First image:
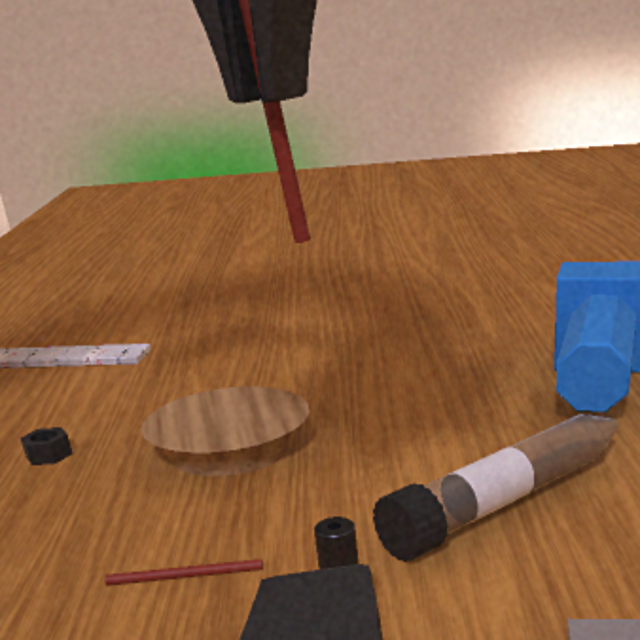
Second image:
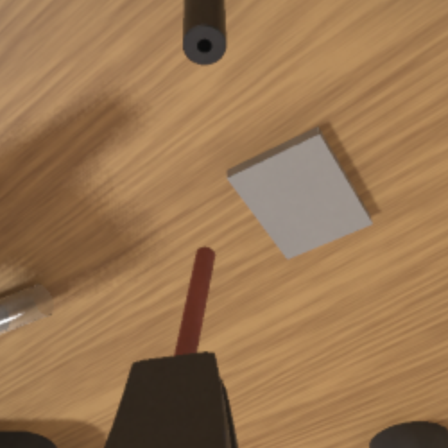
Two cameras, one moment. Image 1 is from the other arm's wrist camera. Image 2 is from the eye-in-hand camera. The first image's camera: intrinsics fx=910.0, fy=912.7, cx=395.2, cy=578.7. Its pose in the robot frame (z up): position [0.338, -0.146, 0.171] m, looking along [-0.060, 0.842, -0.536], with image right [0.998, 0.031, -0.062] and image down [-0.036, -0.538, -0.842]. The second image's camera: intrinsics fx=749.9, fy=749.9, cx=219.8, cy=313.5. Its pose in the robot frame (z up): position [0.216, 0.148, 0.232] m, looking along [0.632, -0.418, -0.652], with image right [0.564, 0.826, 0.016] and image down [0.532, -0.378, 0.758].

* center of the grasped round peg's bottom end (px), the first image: (302, 240)
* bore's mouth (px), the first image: (334, 526)
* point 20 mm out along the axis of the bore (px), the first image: (327, 463)
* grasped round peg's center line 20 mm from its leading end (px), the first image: (282, 153)
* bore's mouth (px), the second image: (204, 46)
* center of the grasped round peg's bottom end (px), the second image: (205, 254)
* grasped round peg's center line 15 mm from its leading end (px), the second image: (194, 308)
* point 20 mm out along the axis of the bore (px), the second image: (204, 87)
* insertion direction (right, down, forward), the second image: [-0.02, -0.76, 0.65]
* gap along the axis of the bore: 80.4 mm
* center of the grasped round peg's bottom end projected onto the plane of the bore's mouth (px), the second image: (204, 46)
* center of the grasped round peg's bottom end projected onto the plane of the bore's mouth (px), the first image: (334, 526)
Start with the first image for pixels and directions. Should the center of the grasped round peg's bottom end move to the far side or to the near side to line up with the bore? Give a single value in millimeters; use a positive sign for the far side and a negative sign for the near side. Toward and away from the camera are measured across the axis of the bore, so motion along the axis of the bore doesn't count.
0.0
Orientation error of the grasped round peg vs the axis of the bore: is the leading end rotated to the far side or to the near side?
far side
